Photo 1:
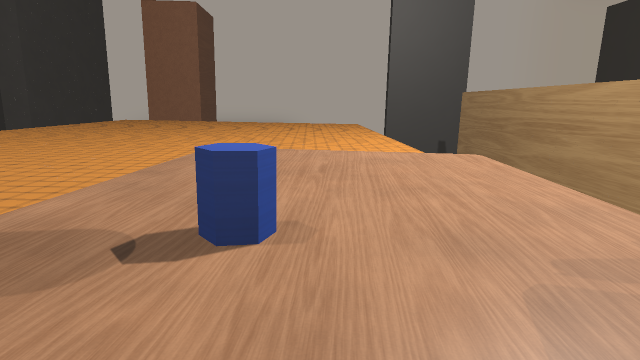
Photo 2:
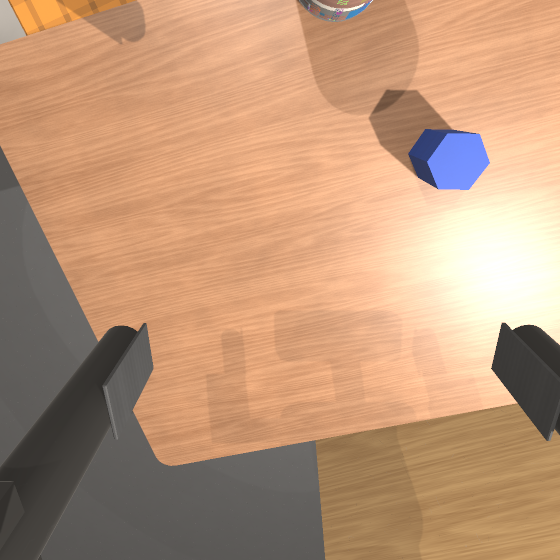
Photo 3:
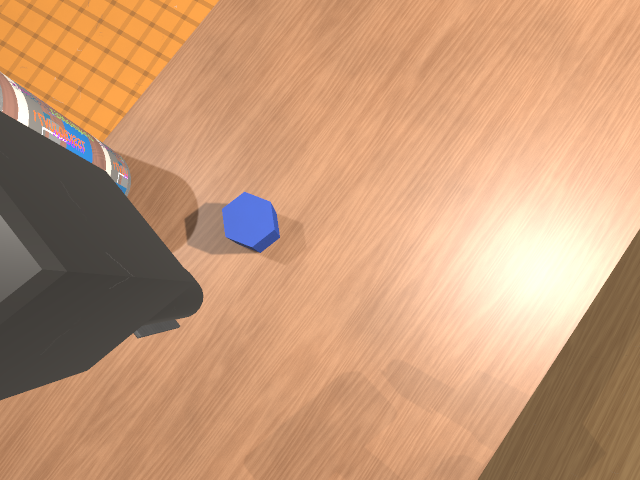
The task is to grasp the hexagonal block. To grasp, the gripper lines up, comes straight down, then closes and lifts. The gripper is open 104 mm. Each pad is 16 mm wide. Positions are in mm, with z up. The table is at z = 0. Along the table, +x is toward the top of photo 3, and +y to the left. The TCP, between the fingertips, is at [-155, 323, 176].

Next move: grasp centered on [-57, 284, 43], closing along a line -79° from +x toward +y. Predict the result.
The fingers miss it, and close on air.
